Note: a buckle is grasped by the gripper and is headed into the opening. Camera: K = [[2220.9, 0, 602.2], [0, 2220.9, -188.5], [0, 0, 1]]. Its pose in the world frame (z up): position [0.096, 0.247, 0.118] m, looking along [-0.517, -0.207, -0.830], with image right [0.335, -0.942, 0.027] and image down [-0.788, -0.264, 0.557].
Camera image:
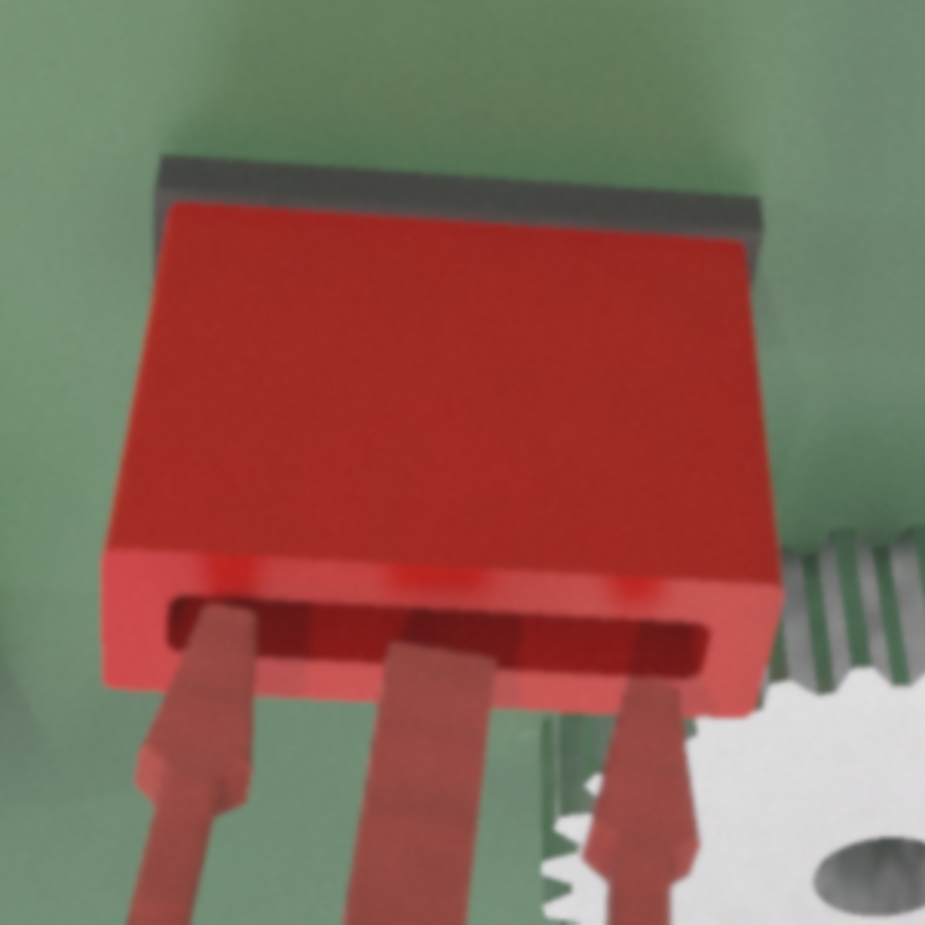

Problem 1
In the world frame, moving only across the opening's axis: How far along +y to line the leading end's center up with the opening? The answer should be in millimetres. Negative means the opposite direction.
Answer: 0
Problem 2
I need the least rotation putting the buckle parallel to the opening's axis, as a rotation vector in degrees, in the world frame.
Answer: [5, 0, 0]
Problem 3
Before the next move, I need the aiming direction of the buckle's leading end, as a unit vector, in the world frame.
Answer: [0.01, -0.09, -1.00]
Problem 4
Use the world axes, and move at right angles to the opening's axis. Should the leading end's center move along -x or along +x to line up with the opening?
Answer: -x
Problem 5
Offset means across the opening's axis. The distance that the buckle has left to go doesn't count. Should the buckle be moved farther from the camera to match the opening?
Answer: Yes
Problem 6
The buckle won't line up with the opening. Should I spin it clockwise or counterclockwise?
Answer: Spin it 4° counterclockwise.
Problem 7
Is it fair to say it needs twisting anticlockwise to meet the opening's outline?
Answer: Yes
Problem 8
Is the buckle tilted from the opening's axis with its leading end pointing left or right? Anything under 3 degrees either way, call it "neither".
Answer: Right
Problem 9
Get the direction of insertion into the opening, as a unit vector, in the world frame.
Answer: [0.00, 0.00, -1.00]
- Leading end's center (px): (438, 667)
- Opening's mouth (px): (439, 638)
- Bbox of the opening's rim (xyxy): [165, 593, 714, 681]
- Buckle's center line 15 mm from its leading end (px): (405, 905)
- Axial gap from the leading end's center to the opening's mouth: 3 mm
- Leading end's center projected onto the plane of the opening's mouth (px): (440, 623)
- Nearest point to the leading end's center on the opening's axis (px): (438, 682)
